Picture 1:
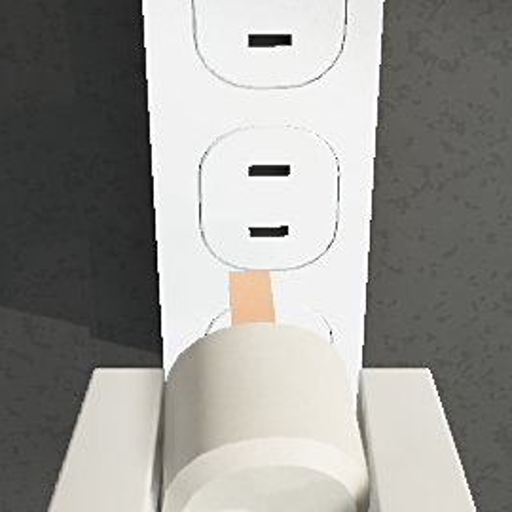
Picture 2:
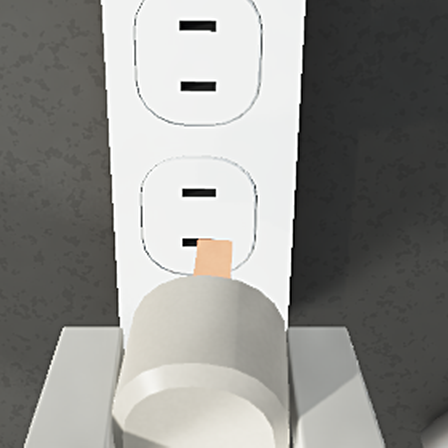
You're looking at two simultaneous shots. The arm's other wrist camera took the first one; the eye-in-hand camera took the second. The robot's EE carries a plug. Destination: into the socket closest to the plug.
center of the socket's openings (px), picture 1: (268,201)
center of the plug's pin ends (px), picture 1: (248,305)
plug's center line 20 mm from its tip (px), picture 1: (258,406)
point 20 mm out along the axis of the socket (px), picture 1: (273,276)
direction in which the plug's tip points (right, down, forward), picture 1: [-0.07, -0.45, 0.89]
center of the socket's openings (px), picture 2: (198,218)
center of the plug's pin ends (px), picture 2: (215,270)
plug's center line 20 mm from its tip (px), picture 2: (207,350)
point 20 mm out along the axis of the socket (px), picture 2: (195,281)
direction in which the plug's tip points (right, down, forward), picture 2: [0.07, -0.39, 0.92]
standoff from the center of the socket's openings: 21.8 mm
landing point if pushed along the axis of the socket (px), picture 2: (216,202)
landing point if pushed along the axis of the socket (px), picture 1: (247,221)

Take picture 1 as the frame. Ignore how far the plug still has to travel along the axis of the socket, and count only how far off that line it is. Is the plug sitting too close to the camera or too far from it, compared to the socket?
Too far

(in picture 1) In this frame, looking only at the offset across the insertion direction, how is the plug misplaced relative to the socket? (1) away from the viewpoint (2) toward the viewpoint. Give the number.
1

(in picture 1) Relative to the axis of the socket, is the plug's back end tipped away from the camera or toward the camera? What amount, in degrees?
1° away

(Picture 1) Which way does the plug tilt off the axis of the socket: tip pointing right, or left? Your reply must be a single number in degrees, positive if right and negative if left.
-3
